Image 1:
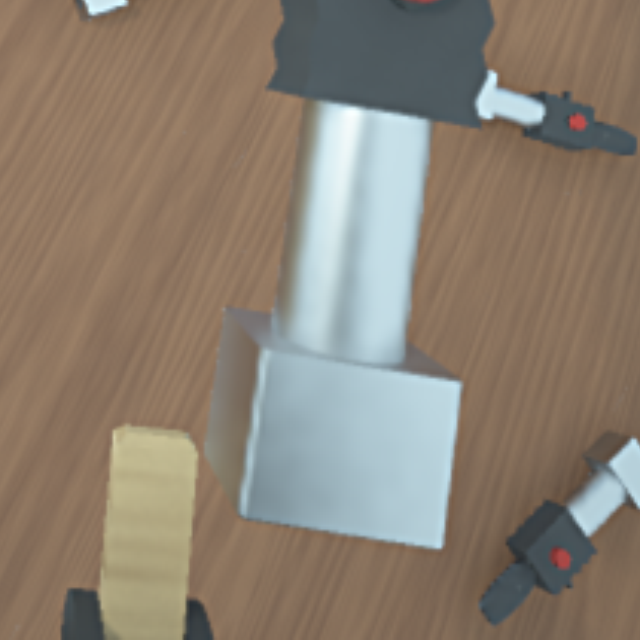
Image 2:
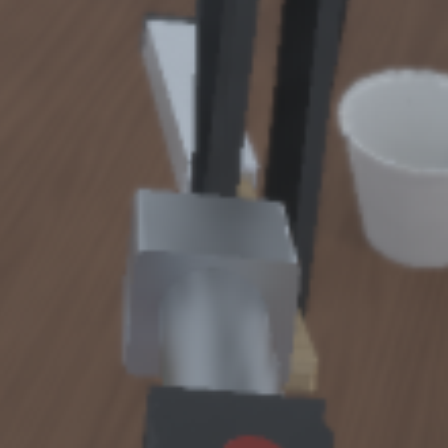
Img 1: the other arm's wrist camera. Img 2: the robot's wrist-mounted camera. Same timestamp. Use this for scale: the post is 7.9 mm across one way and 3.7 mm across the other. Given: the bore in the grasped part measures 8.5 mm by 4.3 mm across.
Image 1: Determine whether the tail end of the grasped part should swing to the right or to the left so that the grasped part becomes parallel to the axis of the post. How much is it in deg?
4° left
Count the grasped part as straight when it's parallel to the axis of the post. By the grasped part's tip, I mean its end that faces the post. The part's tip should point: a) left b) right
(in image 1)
b
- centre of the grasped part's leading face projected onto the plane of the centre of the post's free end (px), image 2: [202, 246]
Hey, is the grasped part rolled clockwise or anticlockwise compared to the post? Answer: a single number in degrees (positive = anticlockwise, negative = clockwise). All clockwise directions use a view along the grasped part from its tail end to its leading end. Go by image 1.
+2
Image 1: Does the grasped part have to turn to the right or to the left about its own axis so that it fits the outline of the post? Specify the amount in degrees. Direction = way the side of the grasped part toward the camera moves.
2° left
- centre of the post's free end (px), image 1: [155, 431]
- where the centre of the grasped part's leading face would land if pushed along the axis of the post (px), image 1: [314, 511]
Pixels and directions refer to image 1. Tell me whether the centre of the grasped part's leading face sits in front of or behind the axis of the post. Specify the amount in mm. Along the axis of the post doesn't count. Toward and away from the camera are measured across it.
11.0 mm in front
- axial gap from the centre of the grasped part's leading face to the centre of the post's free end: 1.0 mm
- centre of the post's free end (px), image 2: [284, 379]
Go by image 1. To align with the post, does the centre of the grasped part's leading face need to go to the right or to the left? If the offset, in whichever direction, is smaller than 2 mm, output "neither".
left
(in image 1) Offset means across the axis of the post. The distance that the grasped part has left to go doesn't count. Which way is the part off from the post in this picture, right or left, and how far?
Right, 14.8 mm
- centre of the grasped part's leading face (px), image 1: [315, 499]
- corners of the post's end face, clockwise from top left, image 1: [124, 425], [184, 430], [187, 438], [126, 432]
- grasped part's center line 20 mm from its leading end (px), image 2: [218, 358]
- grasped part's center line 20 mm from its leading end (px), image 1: [347, 262]
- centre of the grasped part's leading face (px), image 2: [203, 251]
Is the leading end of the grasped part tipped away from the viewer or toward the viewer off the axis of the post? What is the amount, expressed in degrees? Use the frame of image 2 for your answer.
2° away
